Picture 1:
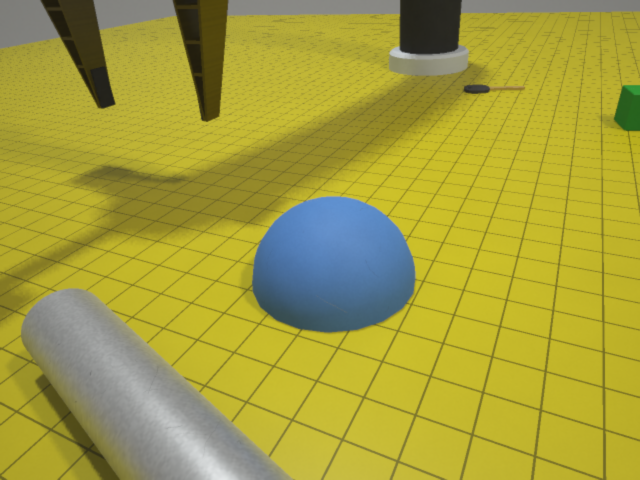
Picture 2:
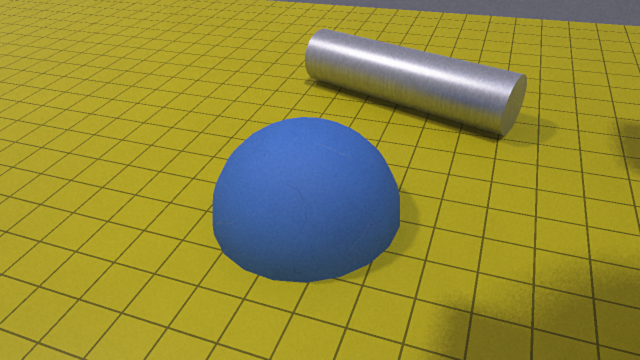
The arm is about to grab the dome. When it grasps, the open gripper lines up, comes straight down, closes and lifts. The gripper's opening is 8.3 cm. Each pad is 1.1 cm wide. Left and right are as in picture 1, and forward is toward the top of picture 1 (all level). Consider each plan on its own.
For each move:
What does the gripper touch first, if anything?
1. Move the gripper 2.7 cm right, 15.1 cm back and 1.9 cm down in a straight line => Nothing
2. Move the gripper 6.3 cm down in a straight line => The table
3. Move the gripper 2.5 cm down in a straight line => Nothing
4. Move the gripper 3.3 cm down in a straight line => Nothing
